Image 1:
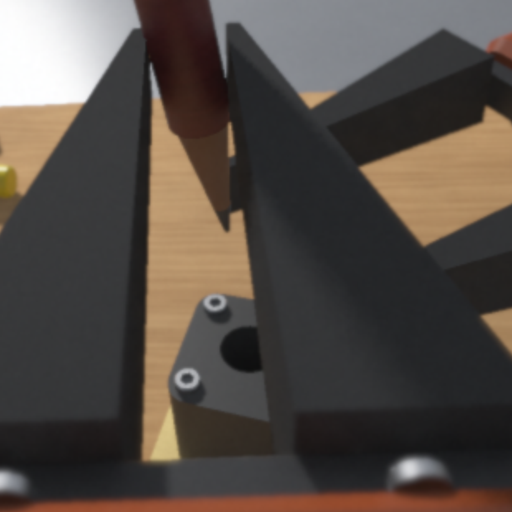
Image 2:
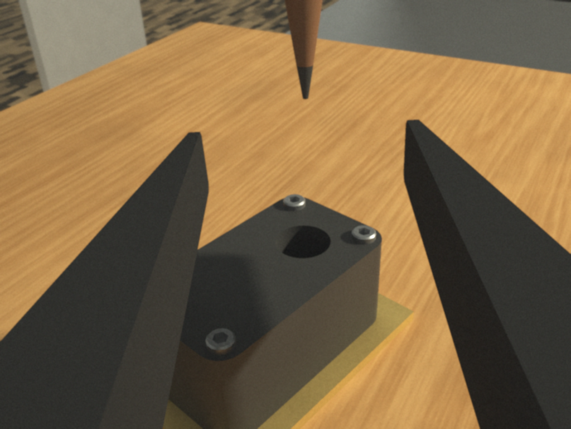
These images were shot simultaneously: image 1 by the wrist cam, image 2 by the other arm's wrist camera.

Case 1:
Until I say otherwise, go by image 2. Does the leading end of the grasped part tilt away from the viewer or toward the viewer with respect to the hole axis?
toward
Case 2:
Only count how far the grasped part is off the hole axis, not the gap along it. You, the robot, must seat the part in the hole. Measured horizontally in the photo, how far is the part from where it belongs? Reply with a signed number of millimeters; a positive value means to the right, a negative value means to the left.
+1.4 mm
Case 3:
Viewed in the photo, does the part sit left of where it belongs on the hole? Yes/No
No
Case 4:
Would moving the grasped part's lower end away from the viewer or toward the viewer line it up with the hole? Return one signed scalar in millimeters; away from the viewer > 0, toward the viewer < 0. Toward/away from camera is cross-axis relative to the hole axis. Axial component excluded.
-3.2
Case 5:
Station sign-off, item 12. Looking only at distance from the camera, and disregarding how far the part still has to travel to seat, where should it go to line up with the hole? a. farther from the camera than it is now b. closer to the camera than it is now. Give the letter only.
b
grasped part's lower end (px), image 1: [227, 230]
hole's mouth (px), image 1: [249, 348]
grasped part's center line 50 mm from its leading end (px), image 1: [183, 48]
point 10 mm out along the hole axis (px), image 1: [247, 322]
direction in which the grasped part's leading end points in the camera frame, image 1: [0.22, 0.78, 0.58]
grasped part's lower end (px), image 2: [305, 98]
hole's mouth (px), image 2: [303, 241]
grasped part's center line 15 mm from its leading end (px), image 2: [304, 36]
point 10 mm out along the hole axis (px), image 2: [302, 211]
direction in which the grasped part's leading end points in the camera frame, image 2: [0.03, 0.90, 0.44]
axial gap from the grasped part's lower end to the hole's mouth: 41.6 mm
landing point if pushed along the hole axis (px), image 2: [307, 234]
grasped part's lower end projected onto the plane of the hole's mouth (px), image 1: [236, 349]
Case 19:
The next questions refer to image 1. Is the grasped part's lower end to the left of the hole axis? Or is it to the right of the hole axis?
left
